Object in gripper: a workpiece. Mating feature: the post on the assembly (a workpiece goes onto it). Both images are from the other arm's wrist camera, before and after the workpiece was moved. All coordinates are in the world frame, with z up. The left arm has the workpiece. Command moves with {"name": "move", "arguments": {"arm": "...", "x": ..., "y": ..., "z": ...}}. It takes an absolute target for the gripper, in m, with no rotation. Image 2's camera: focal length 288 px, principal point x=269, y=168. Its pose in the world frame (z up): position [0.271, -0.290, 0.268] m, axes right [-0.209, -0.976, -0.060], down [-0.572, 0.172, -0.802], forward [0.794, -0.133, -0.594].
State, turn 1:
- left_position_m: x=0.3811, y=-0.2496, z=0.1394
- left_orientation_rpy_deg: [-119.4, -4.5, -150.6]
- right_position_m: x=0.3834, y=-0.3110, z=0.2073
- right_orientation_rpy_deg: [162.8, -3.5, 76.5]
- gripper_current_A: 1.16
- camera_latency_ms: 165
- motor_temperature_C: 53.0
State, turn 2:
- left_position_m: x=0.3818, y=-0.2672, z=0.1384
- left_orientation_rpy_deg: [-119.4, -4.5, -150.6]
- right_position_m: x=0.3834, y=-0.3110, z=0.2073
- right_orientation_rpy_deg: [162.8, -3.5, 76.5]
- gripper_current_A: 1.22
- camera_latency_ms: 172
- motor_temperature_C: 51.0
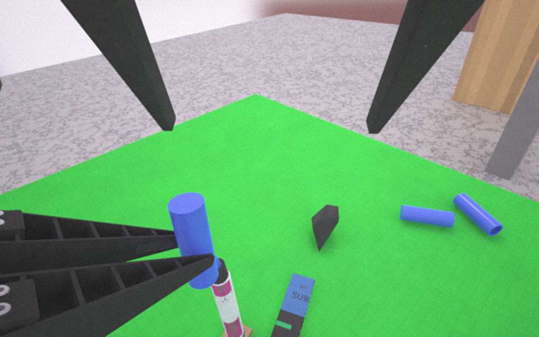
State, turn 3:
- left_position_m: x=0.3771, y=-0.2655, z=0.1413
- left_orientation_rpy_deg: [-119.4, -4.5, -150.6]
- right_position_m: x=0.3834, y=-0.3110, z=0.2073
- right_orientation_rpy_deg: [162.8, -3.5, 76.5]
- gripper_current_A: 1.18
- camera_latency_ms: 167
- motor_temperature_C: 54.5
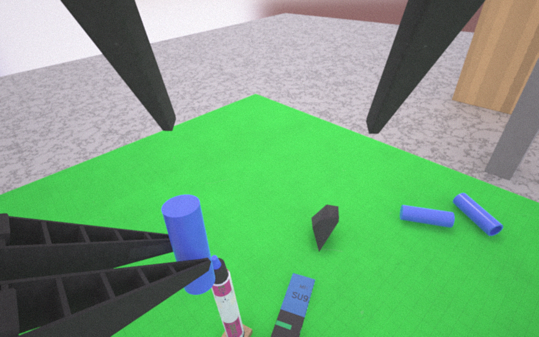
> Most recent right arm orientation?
[162.8, -3.5, 76.5]
